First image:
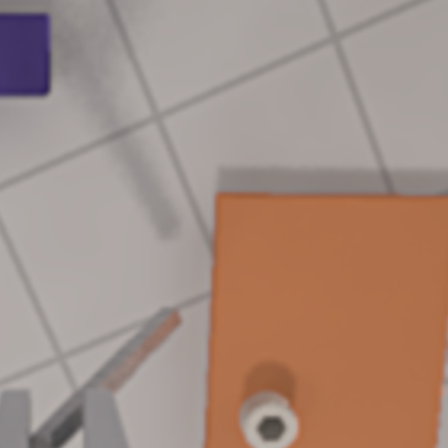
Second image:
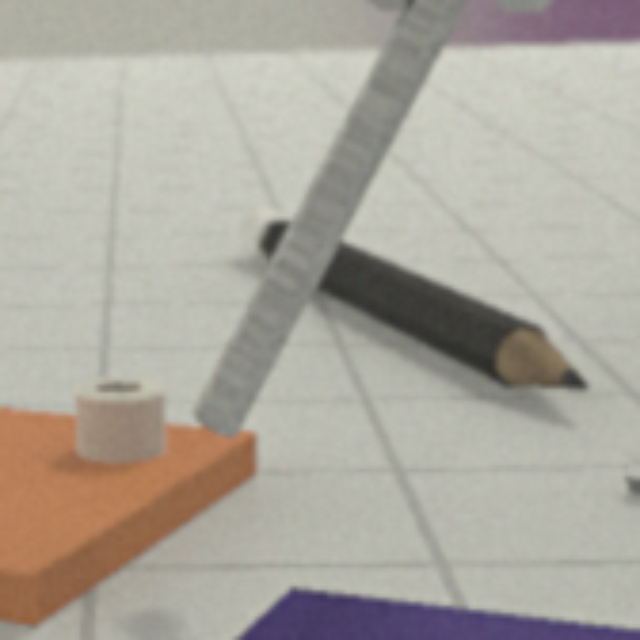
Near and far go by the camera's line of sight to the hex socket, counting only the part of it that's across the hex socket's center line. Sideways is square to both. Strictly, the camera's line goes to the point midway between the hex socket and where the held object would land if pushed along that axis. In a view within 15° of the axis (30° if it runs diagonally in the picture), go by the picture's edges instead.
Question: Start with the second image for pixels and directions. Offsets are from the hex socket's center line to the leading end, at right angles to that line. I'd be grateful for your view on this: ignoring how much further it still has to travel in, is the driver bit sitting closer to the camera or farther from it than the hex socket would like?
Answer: closer
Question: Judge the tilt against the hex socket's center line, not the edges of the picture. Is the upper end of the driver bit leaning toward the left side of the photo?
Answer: No
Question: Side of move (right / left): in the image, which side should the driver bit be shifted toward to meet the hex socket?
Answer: Left
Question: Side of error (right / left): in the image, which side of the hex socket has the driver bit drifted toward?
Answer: Right
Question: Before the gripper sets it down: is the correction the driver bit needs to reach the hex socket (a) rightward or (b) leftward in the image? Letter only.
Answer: b
